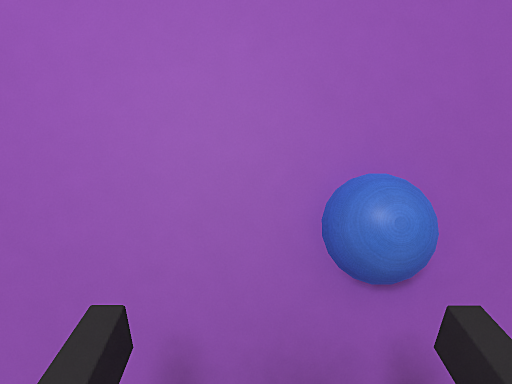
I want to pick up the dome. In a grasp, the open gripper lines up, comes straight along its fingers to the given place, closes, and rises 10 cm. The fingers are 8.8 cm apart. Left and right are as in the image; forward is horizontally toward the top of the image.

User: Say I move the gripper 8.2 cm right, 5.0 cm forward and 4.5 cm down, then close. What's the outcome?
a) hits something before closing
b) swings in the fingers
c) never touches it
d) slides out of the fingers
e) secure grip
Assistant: a

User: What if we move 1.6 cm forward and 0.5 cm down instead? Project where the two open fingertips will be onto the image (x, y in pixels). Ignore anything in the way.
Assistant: (139, 267) and (424, 267)

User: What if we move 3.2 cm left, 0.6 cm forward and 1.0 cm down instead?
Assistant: (39, 300) and (319, 300)

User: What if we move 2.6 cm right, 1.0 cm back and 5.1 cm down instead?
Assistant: (230, 325) and (434, 325)
